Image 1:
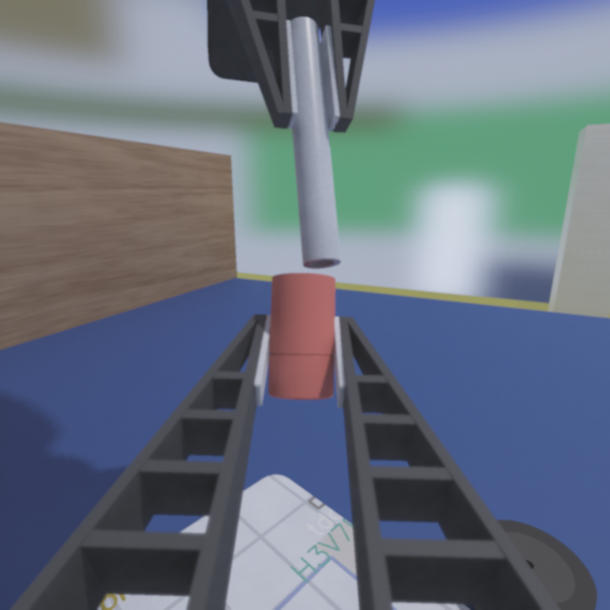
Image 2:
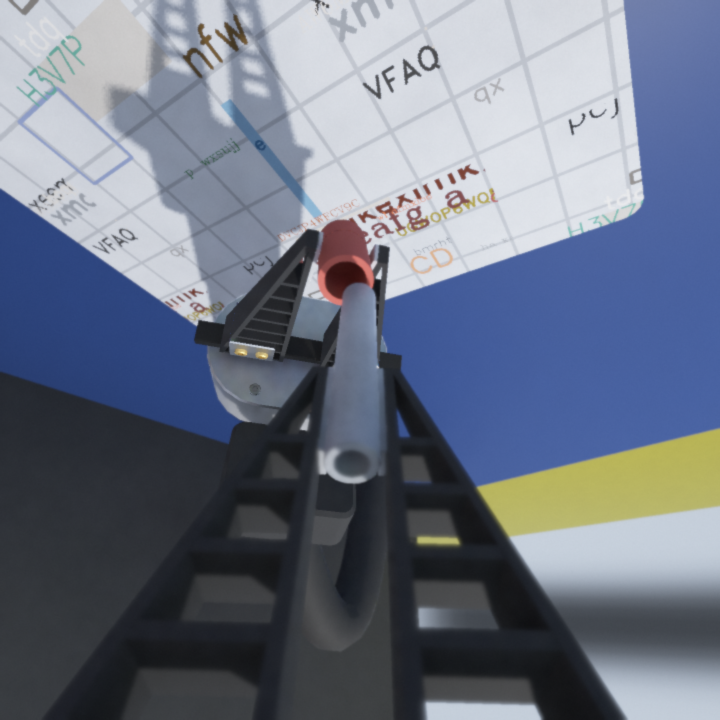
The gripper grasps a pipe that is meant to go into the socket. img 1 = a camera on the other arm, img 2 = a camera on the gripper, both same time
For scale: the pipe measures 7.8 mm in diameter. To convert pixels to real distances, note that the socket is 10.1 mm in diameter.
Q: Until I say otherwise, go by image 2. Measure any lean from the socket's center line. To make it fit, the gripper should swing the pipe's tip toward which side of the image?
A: Left
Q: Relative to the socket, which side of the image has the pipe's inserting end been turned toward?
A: Right
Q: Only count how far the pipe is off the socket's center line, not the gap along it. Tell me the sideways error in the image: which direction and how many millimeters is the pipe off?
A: Right, 2.6 mm
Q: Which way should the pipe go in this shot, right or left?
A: It should go left.
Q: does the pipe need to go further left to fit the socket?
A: yes
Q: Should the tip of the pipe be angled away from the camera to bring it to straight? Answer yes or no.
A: no
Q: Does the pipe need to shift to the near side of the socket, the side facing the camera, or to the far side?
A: near
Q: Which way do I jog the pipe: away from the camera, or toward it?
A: toward
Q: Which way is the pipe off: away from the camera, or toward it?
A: away
